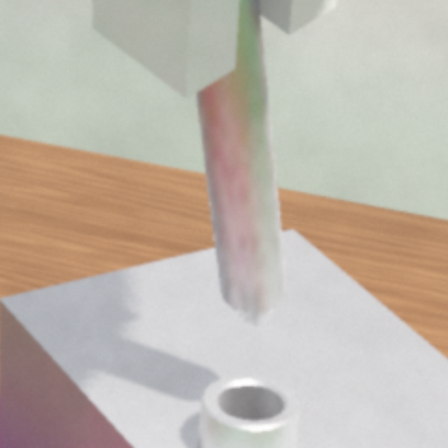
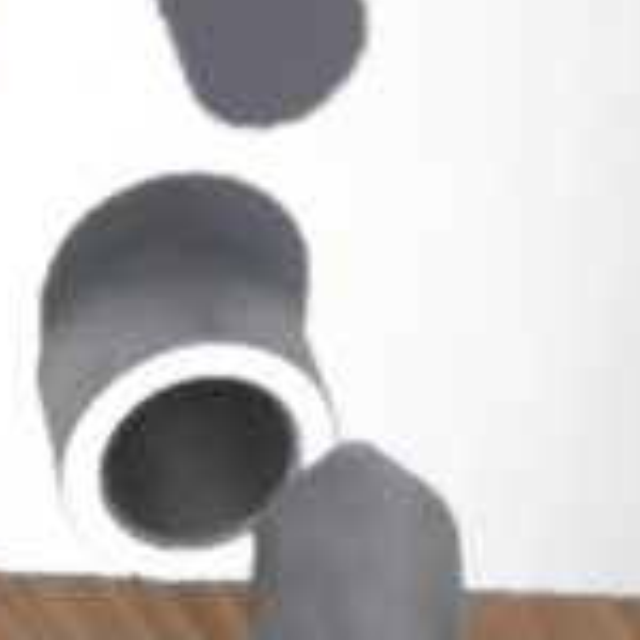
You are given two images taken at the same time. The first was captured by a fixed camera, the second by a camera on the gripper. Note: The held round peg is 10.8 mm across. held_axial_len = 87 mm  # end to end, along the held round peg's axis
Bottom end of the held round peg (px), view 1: (257, 319)
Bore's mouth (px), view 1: (250, 400)
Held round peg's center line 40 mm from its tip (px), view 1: (234, 116)
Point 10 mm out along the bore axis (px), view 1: (255, 348)
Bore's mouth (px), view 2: (200, 463)
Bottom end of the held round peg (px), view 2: (354, 466)
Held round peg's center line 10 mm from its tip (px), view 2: (357, 594)
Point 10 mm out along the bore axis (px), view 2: (235, 581)
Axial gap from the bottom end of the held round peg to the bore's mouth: 10.1 mm
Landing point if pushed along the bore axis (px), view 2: (313, 353)
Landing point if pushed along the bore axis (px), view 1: (252, 370)

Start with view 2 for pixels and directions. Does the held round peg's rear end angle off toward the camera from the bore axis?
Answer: Yes

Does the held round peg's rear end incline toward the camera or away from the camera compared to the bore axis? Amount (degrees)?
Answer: Toward, 4°

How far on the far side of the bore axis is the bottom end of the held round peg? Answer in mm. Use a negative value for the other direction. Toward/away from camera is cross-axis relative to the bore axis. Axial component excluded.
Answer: -4.5

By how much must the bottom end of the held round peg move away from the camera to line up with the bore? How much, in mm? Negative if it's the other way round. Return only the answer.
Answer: 4.5

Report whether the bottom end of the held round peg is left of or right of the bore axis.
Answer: Right

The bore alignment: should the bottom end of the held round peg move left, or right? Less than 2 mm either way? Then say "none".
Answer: Left

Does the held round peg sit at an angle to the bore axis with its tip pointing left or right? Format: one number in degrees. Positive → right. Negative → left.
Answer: 12

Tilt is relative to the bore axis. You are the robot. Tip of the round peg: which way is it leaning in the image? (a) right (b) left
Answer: a

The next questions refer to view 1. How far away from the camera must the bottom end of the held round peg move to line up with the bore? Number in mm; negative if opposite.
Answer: -9.1

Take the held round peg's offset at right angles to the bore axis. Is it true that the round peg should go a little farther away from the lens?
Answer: No
